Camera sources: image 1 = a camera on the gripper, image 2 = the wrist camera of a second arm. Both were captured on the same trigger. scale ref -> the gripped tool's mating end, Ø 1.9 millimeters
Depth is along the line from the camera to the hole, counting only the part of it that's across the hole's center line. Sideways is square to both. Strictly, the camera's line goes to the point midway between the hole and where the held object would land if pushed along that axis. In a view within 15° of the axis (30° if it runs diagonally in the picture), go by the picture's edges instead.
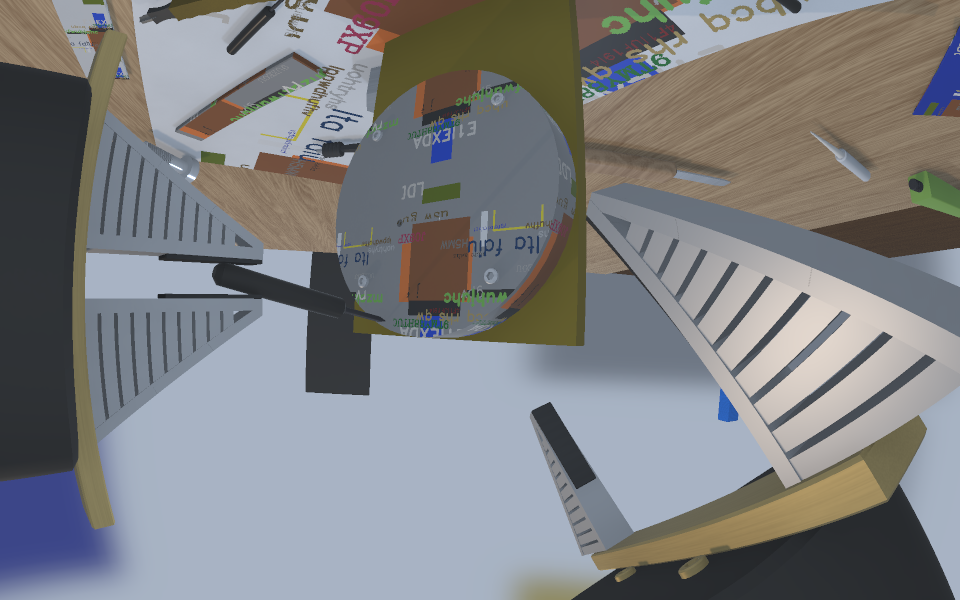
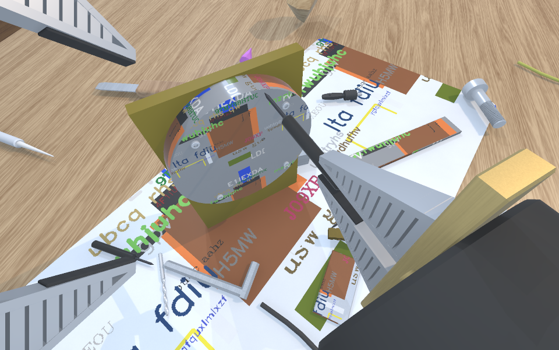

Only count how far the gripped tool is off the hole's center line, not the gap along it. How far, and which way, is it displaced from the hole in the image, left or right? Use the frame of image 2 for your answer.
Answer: 16 mm right
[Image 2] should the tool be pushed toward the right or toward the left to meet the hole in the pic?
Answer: toward the left
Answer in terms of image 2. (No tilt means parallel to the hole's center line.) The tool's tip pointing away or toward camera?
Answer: toward
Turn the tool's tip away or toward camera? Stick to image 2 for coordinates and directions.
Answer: away
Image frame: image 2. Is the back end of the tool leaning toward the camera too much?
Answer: No
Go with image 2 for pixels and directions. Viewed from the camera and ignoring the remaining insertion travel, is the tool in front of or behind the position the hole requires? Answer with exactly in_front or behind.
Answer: in_front
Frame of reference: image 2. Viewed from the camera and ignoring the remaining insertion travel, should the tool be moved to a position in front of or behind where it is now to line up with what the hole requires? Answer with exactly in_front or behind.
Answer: behind
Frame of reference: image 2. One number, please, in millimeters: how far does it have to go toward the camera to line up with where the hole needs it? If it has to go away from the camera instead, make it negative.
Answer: -29 mm
